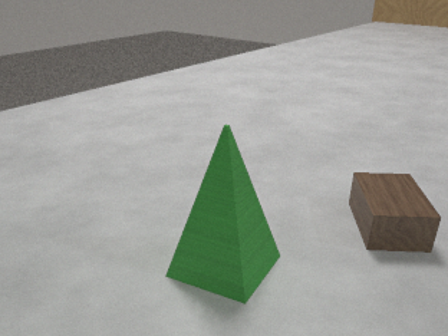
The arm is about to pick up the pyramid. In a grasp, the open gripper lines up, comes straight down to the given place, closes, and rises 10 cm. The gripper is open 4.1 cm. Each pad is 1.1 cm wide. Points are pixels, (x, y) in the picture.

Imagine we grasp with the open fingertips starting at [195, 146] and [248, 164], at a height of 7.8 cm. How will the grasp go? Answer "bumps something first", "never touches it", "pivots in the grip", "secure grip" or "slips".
secure grip
